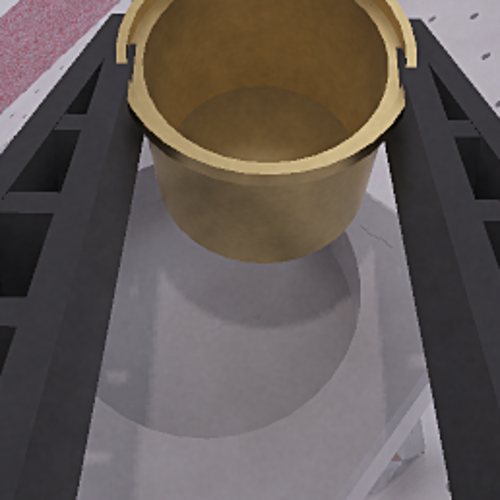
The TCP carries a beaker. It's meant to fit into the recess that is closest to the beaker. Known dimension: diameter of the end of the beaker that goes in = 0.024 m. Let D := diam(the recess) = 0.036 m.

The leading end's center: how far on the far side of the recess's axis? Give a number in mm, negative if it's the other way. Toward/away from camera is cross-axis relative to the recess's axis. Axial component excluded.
8.2

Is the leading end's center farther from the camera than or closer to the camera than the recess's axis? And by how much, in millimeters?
Farther, 8.2 mm

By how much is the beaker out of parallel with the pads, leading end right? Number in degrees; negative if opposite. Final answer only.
0

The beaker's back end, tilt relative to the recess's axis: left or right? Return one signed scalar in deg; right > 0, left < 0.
0

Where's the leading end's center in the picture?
(262, 168)

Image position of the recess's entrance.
(208, 282)

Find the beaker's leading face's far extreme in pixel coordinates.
(259, 84)

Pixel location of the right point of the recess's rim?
(360, 280)

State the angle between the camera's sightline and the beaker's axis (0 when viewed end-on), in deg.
33 degrees

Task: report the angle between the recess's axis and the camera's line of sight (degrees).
26 degrees

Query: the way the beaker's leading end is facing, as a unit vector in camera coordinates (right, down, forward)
[0.00, 0.66, 0.75]

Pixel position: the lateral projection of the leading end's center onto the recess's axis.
(205, 232)

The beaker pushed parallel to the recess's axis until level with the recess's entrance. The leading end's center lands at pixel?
(260, 220)
